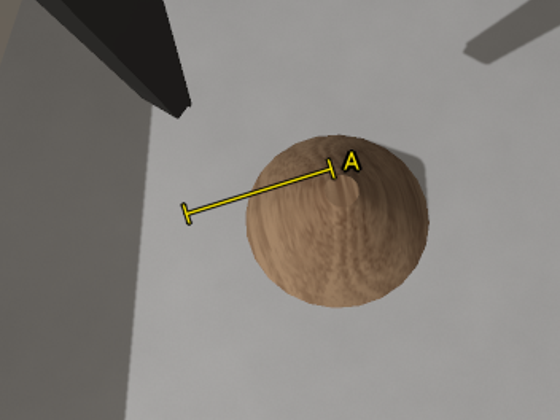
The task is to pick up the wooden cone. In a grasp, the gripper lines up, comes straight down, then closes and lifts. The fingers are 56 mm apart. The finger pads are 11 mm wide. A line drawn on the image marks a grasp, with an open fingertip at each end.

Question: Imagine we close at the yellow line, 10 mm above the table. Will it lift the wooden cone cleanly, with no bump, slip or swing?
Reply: No.
